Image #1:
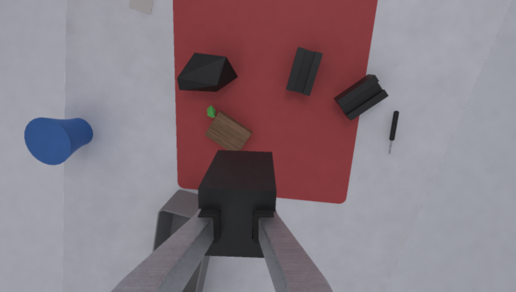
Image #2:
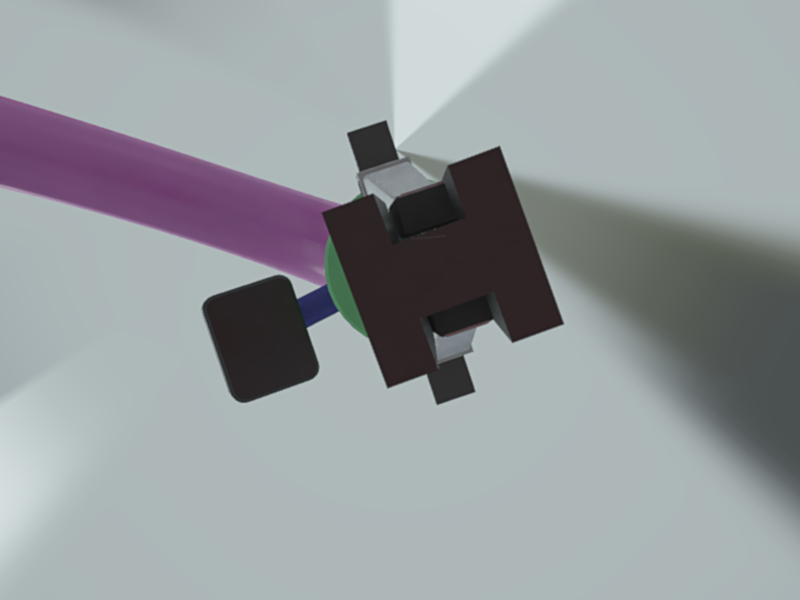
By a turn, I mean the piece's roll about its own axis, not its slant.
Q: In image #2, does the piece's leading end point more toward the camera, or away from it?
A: Toward
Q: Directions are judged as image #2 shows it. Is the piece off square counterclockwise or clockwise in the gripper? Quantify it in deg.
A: Counterclockwise, 2°
